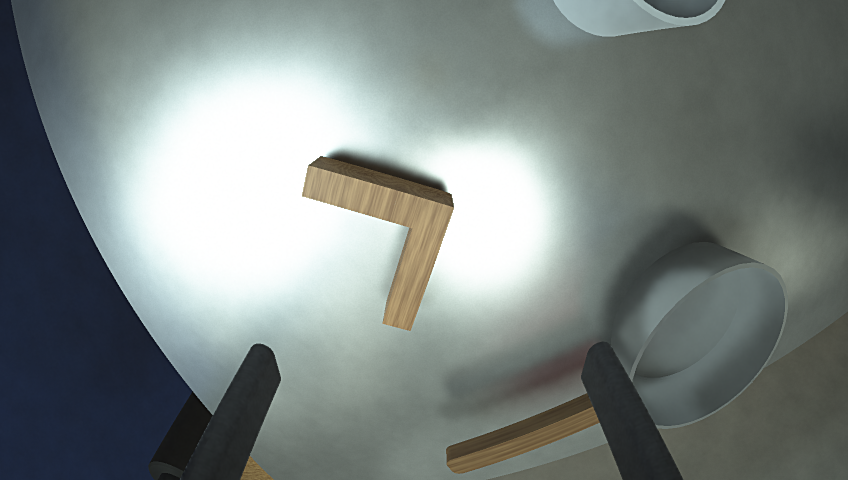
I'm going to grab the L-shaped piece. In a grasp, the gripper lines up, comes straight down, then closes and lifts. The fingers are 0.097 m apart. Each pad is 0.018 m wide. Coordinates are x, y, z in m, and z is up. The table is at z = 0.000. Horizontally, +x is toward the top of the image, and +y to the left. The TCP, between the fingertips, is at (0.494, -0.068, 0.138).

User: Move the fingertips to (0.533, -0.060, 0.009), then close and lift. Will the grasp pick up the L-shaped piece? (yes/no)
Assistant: no

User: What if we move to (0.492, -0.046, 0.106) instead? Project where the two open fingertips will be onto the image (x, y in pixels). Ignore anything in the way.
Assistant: (254, 310) and (502, 312)

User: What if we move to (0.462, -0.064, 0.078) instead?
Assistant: (322, 334) and (523, 334)

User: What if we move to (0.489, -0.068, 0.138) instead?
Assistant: (281, 375) and (579, 373)
